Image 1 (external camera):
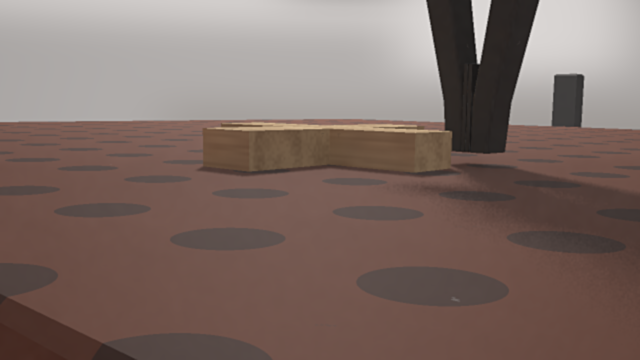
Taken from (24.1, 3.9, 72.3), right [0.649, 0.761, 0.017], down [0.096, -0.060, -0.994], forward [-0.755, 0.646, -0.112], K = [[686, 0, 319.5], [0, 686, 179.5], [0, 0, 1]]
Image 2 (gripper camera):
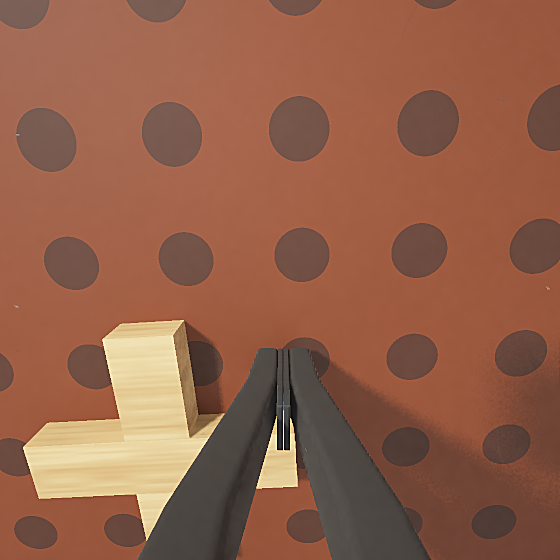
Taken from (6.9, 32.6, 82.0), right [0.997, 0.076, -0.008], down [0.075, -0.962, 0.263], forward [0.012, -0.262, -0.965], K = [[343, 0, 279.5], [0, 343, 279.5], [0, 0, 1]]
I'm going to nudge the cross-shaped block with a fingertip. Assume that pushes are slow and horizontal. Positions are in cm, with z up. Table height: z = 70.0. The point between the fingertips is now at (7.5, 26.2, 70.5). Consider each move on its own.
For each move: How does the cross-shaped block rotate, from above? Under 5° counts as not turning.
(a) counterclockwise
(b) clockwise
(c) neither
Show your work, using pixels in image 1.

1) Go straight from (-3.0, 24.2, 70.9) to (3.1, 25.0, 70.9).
Center of mass: (326, 143)
Path: (276, 131) to (376, 136)
Looking along the push, its line passes 3.0 cm left of the center of mass.
Pushing on the left turns it clockwise.
Answer: b

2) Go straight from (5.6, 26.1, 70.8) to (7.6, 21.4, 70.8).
Center of mass: (326, 143)
Path: (437, 141) to (394, 148)
Looking along the push, its line passes 3.8 cm left of the center of mass.
Pushing on the left turns it clockwise.
Answer: b

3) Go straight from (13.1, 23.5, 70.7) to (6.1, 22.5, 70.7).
Center of mass: (326, 143)
Path: (573, 159) to (385, 146)
The line of the push goes through the center of mass.
That leaves almost no lever to turn it.
Answer: c

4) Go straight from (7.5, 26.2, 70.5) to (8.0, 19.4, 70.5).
Center of mass: (326, 143)
Path: (475, 151) to (362, 159)
Looking along the push, its line passes 4.6 cm left of the center of mass.
Pushing on the left turns it clockwise.
Answer: b

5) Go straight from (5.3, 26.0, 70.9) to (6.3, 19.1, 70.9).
Center of mass: (326, 143)
Path: (429, 139) to (319, 145)
Looking along the push, its line passes 2.6 cm left of the center of mass.
Pushing on the left turns it clockwise.
Answer: b

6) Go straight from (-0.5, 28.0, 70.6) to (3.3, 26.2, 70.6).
Center of mass: (326, 143)
Path: (367, 138) to (398, 143)
Looking along the push, its line passes 3.8 cm left of the center of mass.
Pushing on the left turns it clockwise.
Answer: b

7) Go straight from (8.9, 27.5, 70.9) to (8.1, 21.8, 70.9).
Center of mass: (326, 143)
Path: (527, 142) to (412, 145)
Looking along the push, its line passes 4.8 cm left of the center of mass.
Pushing on the left turns it clockwise.
Answer: b
